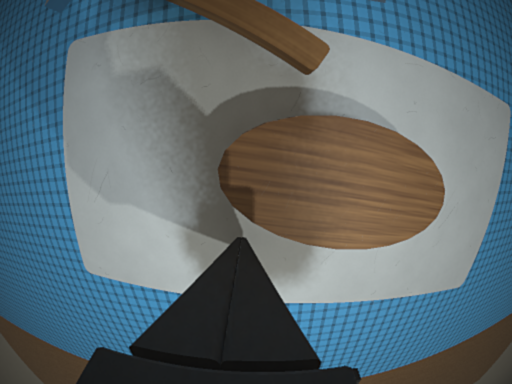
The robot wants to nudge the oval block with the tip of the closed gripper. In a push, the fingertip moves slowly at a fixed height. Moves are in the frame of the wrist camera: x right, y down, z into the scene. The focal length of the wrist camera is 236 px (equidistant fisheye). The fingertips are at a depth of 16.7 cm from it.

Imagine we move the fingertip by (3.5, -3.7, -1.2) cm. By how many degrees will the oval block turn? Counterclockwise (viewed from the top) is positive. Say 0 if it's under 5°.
-10

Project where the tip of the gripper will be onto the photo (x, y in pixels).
(293, 192)
